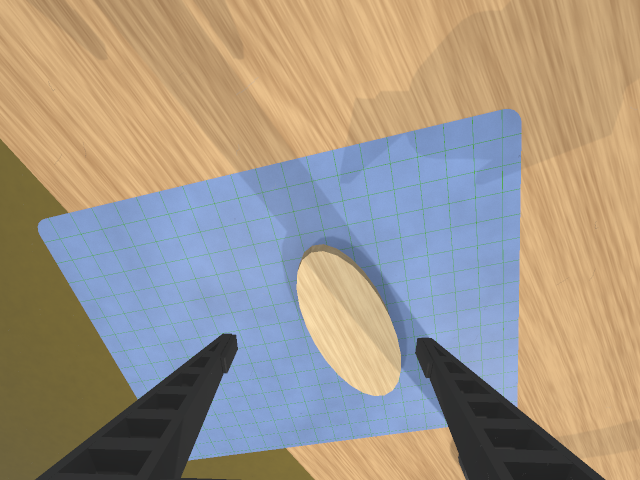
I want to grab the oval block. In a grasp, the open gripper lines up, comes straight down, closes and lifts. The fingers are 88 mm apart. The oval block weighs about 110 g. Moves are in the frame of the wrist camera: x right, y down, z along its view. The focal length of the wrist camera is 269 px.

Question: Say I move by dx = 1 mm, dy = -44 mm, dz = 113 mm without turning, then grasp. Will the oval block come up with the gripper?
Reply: No.

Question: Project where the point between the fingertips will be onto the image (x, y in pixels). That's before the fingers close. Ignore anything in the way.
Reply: (324, 248)

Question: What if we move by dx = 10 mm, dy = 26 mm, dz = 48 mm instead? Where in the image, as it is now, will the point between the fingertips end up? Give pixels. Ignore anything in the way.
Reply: (339, 354)

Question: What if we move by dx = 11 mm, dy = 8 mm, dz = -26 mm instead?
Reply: (354, 386)

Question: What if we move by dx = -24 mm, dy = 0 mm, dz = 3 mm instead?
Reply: (277, 341)

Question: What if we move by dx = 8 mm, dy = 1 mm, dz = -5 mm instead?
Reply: (341, 348)
